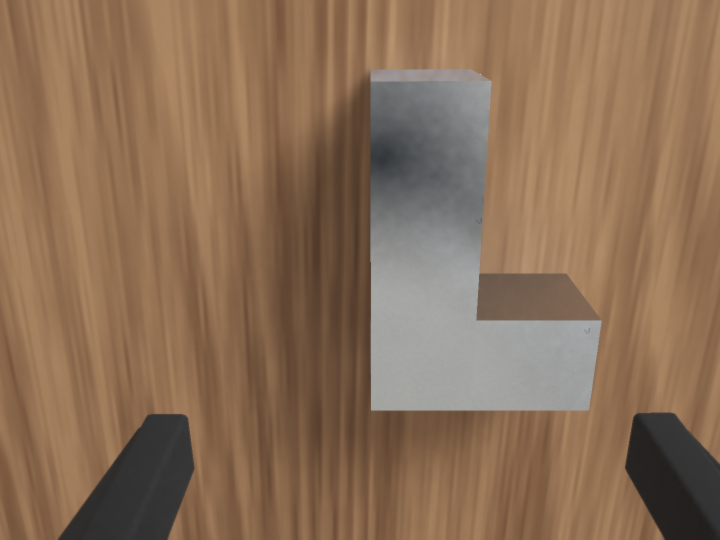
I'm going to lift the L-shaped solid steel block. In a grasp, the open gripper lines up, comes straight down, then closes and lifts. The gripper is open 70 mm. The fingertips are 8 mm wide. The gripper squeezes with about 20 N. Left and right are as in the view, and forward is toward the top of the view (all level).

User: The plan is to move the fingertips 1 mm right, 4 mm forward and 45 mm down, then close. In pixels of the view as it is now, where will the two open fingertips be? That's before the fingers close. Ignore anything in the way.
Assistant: (247, 303) and (562, 301)

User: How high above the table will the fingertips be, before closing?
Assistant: 34 mm

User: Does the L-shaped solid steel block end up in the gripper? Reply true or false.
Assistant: false

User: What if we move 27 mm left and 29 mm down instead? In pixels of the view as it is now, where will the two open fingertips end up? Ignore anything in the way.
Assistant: (97, 353) and (441, 352)

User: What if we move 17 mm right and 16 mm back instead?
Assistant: (302, 522) and (717, 522)
